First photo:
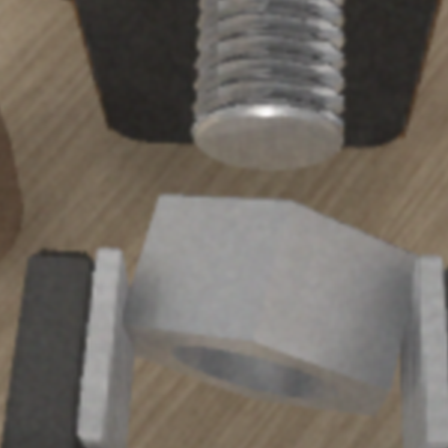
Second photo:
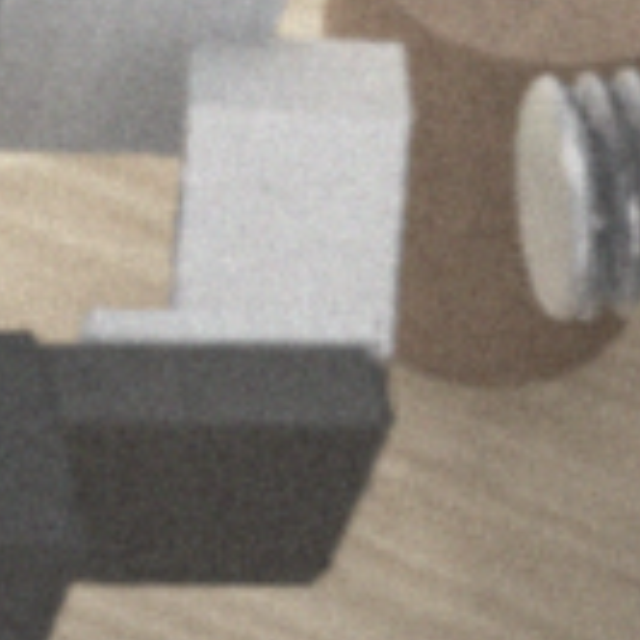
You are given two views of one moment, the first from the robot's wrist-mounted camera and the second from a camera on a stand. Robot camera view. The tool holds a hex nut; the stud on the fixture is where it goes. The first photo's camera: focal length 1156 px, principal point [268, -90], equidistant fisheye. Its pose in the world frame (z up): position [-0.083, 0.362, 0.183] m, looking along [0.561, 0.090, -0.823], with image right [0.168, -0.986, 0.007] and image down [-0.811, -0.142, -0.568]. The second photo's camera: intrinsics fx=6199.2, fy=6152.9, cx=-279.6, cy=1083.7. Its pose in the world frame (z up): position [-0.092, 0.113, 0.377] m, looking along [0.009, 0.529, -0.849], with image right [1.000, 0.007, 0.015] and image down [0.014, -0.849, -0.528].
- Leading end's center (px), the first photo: [288, 247]
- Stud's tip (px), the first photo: [268, 143]
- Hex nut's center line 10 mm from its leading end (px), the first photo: [263, 339]
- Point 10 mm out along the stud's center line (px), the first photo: [265, 236]
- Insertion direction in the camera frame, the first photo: [0.02, -0.82, 0.57]
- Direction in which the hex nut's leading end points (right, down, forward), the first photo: [0.25, -0.80, 0.54]
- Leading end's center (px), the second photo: [388, 273]
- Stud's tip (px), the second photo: [544, 201]
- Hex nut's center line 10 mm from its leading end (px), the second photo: [231, 261]
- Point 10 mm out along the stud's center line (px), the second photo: [389, 216]
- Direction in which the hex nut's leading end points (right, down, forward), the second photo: [1.00, 0.08, -0.04]
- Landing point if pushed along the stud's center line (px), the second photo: [545, 257]
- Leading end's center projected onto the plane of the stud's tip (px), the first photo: [289, 155]
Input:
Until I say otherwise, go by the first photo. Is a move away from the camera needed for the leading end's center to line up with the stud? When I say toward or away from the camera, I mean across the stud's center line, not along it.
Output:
No
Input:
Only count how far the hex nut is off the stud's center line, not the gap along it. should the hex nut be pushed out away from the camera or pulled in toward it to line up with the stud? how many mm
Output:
pulled in toward the camera, 2.9 mm
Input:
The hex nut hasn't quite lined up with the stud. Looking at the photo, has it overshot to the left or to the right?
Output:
It has overshot to the right.
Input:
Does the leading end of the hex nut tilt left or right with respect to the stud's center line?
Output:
Right
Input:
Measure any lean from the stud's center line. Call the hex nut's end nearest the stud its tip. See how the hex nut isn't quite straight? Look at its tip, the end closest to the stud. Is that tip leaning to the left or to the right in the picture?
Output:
Right
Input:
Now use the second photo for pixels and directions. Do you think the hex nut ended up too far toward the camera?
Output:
No
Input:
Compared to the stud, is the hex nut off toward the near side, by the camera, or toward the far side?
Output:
Toward the far side, 0.8 mm.
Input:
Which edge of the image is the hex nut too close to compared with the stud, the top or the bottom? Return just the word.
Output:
bottom
